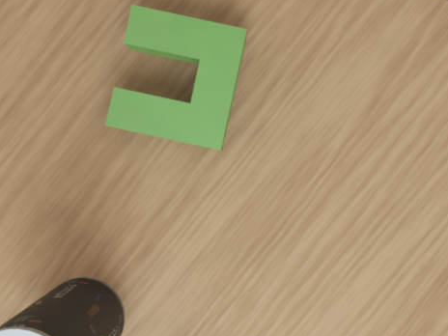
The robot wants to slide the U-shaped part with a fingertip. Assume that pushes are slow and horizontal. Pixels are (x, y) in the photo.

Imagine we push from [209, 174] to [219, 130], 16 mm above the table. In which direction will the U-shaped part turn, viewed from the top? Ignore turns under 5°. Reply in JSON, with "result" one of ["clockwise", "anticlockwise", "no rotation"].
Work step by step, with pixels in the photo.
In the photo, it goes mostly up.
The center of mass is at [184, 81].
The push's line passes right of the center of mass.
Pushing up, right of the center of mass, turns it counterclockwise.
Answer: {"result": "anticlockwise"}
